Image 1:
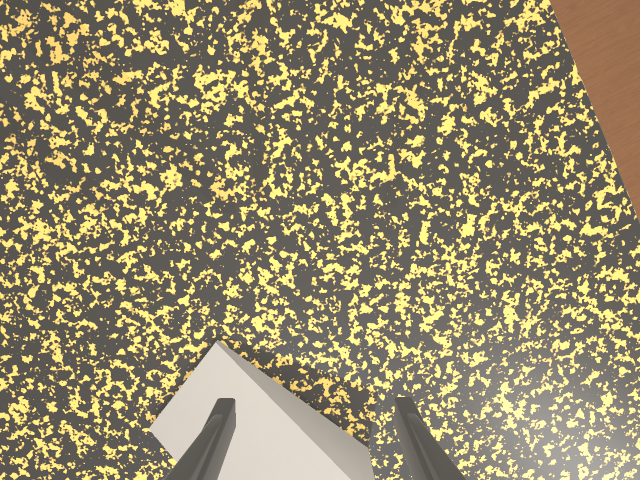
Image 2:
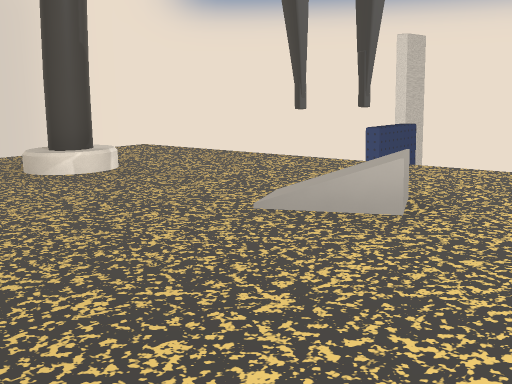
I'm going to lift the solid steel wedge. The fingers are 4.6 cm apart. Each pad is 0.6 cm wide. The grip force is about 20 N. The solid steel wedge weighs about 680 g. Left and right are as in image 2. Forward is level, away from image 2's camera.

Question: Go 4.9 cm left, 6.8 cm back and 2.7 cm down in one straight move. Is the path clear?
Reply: Yes.
